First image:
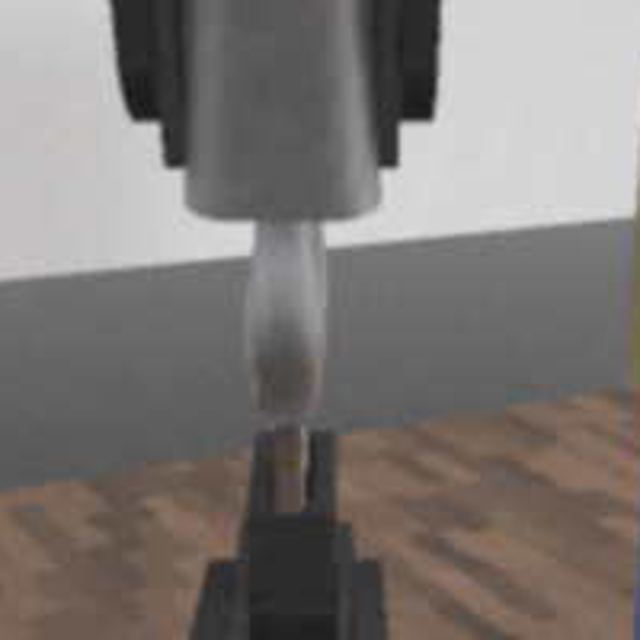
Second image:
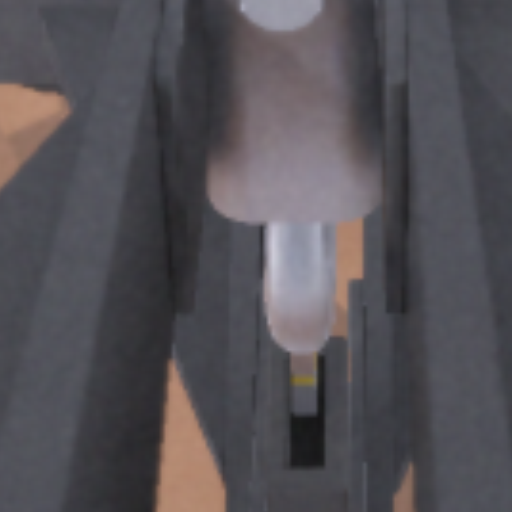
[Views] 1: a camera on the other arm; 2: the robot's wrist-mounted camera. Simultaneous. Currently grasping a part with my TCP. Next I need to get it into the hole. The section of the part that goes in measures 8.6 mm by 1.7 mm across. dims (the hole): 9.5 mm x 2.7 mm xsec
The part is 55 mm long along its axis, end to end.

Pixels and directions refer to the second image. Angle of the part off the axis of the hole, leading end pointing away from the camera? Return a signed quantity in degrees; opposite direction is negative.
-6
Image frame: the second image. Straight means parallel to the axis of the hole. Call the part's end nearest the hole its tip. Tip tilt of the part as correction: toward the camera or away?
As correction, the tip should be tilted 6° away from the camera.
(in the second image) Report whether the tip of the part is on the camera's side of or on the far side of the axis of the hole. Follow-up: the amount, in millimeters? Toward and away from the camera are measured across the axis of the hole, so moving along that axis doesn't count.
Far side, 2.9 mm
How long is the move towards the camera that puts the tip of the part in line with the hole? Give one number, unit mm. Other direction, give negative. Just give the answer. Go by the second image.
2.9
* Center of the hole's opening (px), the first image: (293,467)
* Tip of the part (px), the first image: (292,478)
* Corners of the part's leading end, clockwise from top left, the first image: (282,447), (305,447), (302,512), (278,512)
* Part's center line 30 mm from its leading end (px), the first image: (281,44)
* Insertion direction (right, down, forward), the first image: [0.00, 0.88, 0.48]
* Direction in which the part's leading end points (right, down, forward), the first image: [0.00, 0.82, 0.57]
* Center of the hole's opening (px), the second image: (306,408)
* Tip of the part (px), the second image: (306,369)
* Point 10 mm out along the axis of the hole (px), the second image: (302,328)
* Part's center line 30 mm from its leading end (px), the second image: (293,63)
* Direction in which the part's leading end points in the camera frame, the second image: [0.02, 0.80, 0.60]
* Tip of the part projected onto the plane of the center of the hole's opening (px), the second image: (306,373)
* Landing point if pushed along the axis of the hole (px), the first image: (292,486)
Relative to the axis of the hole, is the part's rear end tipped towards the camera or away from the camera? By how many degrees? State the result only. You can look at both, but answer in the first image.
Towards, 6 degrees
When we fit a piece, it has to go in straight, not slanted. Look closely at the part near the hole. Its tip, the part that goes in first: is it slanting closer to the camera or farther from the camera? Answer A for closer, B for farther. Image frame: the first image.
B
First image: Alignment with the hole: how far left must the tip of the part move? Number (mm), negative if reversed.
-0.1
